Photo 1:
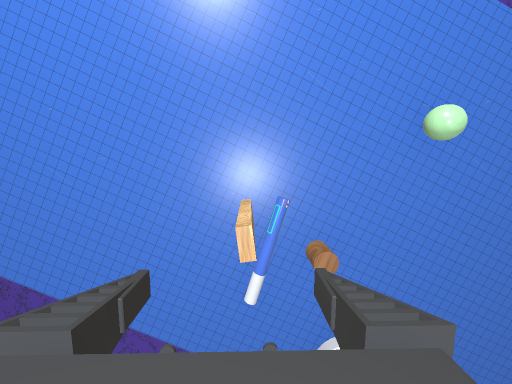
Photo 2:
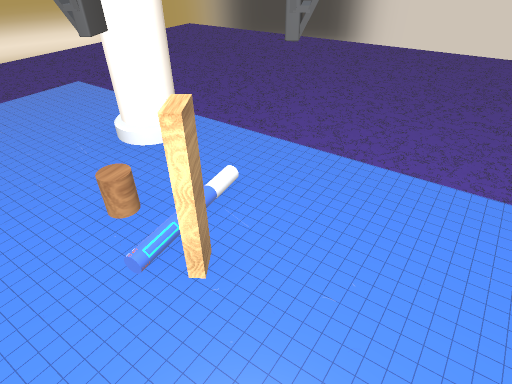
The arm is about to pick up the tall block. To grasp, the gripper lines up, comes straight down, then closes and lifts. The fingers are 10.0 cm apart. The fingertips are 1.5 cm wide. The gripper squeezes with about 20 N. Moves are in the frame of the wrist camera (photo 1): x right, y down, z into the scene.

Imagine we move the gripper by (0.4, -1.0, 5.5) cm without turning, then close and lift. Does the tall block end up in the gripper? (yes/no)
yes
